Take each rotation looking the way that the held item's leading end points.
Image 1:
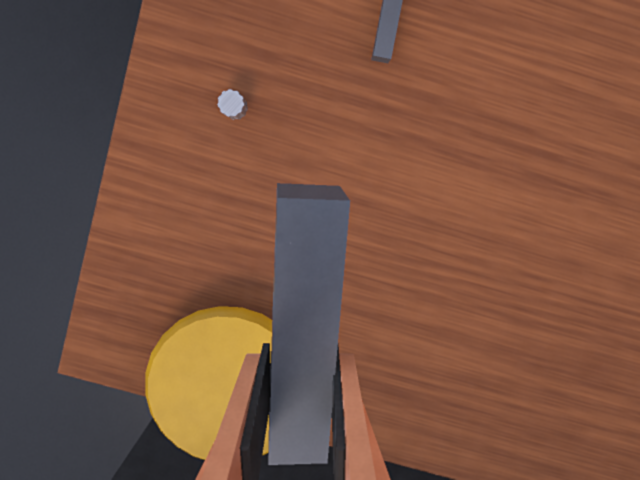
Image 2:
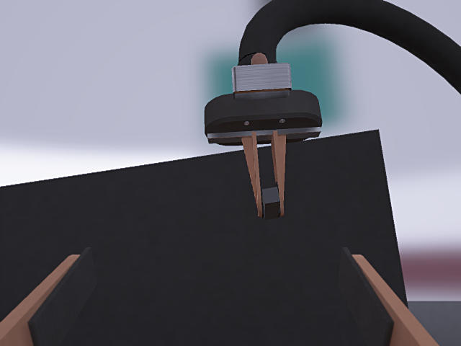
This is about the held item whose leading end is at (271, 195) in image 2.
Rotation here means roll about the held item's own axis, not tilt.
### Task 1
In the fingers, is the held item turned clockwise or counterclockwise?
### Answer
Clockwise
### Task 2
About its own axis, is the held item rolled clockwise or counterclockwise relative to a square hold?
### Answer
Clockwise
